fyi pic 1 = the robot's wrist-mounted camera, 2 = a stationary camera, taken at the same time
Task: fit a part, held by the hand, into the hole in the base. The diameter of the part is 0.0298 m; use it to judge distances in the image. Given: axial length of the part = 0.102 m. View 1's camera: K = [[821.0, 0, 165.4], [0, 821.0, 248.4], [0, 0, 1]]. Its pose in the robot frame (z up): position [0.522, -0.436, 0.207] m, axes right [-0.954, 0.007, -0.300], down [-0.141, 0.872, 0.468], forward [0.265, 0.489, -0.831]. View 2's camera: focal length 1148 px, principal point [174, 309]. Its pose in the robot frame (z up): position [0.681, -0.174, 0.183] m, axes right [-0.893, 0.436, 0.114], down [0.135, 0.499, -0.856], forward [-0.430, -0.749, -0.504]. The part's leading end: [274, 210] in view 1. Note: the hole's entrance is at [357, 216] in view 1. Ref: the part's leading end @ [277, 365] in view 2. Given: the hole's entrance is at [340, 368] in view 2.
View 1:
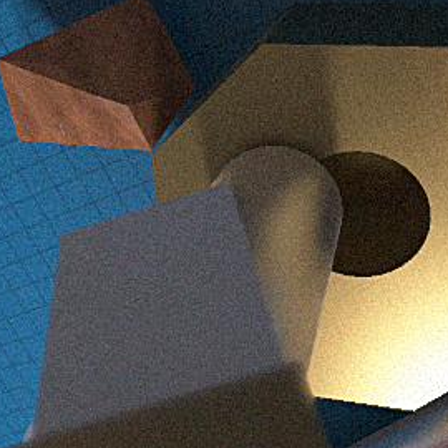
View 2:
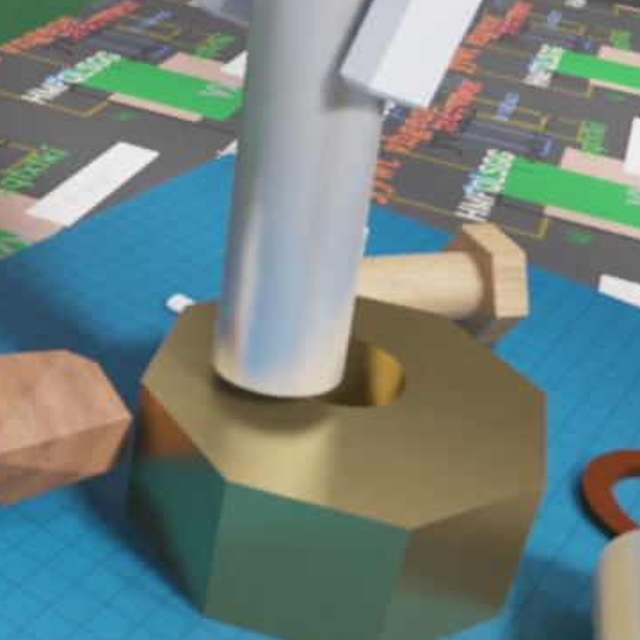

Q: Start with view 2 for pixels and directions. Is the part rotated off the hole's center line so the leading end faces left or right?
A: Right

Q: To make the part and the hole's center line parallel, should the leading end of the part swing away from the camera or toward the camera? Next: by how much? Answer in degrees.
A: Away, 7°

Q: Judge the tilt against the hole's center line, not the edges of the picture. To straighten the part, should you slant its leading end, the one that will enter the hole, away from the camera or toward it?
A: away

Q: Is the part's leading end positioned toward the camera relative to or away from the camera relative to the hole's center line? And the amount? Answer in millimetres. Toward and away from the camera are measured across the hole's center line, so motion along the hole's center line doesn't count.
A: Toward, 11 mm

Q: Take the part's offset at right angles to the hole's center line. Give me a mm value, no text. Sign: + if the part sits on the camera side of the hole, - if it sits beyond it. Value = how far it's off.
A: 11

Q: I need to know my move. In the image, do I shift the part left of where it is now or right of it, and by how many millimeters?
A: Right of it, 15 mm
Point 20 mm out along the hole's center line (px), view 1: [347, 259]
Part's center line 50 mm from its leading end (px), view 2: [305, 153]
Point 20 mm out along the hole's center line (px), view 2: [357, 296]
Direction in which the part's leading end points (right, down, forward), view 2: [-0.09, 0.92, 0.39]
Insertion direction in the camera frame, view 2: [-0.11, 0.86, 0.50]
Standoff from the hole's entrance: 4 mm
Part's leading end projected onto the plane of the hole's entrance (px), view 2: [274, 379]
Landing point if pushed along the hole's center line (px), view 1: [278, 203]
